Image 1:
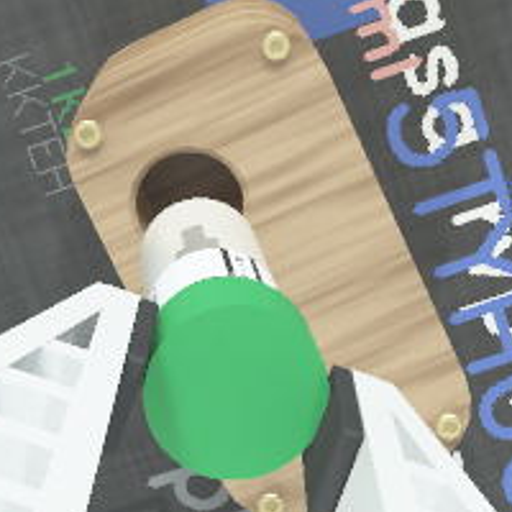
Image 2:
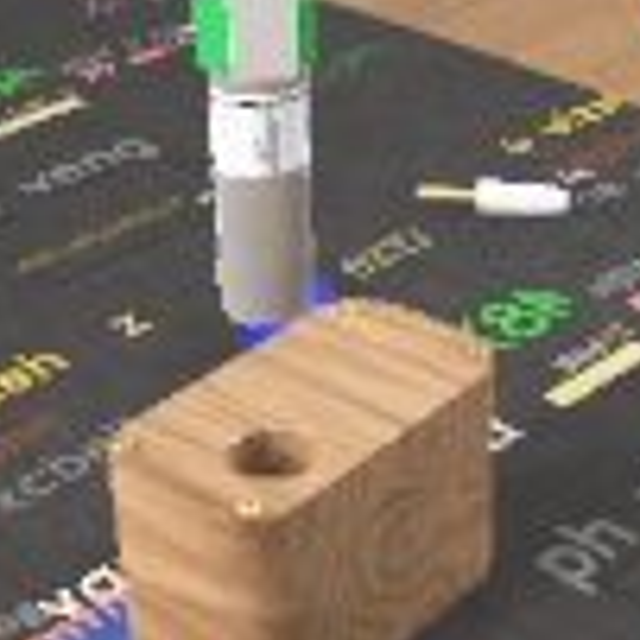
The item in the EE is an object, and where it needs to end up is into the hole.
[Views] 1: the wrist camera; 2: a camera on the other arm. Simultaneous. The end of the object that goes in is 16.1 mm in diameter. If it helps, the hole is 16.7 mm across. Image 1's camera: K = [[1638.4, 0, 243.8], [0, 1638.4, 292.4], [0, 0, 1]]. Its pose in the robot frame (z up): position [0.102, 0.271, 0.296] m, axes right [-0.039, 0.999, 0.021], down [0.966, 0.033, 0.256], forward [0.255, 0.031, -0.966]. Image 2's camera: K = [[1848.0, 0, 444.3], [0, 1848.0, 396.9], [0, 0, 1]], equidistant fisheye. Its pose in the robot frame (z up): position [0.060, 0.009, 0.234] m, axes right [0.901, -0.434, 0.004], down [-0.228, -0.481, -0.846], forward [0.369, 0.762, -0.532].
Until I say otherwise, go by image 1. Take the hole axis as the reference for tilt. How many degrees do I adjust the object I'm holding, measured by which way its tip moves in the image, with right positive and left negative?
4°

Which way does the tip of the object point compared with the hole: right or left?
Left

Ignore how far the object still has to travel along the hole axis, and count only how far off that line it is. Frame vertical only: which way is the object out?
Toward the bottom

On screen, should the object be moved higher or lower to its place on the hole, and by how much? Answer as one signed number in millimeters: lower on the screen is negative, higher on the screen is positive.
+1 mm

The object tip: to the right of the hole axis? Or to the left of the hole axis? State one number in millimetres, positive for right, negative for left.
+2

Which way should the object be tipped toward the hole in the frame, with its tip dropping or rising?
dropping

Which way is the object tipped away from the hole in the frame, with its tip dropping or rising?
rising
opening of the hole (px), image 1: (189, 206)
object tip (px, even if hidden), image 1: (199, 254)
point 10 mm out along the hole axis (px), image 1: (188, 220)
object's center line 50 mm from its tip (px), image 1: (231, 375)
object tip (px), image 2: (268, 308)
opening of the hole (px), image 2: (275, 450)
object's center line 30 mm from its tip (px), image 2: (260, 144)
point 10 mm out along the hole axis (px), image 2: (272, 403)
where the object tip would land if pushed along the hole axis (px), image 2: (275, 444)
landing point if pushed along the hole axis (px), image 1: (200, 211)
